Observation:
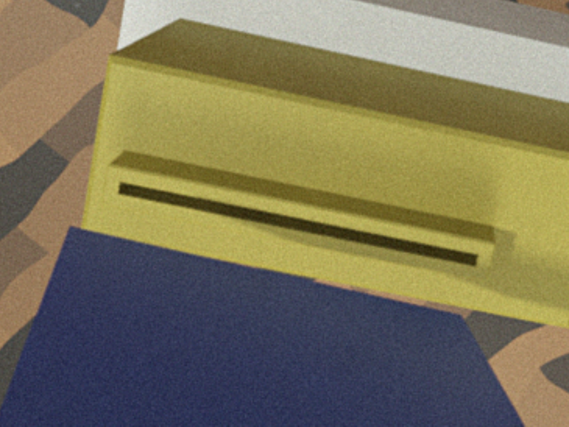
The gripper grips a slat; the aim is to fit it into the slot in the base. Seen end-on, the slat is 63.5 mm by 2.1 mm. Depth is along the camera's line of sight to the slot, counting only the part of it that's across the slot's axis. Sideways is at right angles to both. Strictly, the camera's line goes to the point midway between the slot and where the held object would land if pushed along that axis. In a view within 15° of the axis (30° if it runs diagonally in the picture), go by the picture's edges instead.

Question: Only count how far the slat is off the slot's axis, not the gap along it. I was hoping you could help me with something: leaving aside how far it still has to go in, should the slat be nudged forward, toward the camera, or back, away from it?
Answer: forward
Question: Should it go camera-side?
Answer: Yes.
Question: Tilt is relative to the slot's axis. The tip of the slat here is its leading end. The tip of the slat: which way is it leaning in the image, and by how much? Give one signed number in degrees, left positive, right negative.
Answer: 13.4°
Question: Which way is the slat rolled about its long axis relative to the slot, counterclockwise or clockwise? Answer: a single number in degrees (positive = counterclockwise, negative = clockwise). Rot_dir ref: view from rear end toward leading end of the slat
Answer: -7.8
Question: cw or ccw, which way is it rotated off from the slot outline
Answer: cw
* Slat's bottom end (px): (277, 278)
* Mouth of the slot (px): (300, 224)
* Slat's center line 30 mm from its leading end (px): (294, 378)
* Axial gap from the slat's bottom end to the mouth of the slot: 17.0 mm
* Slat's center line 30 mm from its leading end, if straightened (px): (234, 380)
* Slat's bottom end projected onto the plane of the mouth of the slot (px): (294, 237)
